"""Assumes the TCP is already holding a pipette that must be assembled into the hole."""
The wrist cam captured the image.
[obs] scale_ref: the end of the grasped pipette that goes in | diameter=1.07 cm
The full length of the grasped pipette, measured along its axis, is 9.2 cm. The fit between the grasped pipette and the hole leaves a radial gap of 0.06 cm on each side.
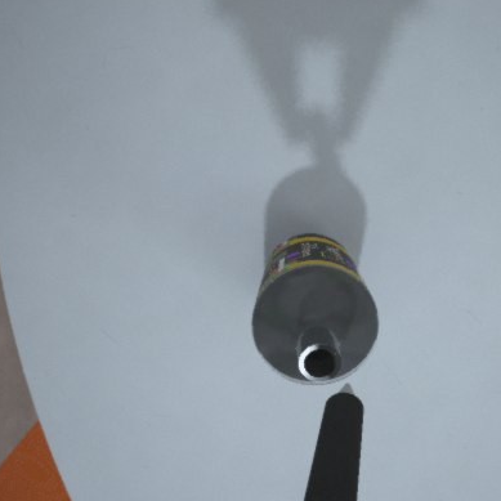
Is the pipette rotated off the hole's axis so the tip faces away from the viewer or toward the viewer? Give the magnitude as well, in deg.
away, 2 deg
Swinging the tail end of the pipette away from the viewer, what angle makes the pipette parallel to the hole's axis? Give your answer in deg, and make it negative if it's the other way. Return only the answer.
2
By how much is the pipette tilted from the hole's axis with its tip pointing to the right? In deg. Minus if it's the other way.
10
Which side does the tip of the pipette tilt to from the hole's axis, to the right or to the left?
right
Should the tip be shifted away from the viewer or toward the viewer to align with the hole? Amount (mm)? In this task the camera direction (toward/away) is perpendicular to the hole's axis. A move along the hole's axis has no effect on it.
toward, 10.6 mm
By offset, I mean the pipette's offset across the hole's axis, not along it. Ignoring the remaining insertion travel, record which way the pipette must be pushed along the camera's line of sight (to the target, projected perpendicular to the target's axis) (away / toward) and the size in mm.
Toward, 10.6 mm
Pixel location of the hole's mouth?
(319, 363)
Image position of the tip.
(347, 385)
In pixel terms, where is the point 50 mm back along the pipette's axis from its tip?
(335, 469)
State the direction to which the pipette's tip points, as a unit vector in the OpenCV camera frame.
[0.07, -0.24, 0.97]
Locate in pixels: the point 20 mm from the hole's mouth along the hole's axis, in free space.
(322, 389)
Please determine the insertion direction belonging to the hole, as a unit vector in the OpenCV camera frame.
[-0.11, -0.24, 0.96]
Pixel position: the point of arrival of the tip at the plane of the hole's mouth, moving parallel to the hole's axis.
(347, 383)
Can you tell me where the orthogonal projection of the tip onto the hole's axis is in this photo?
(319, 365)
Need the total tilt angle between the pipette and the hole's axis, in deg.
10 deg
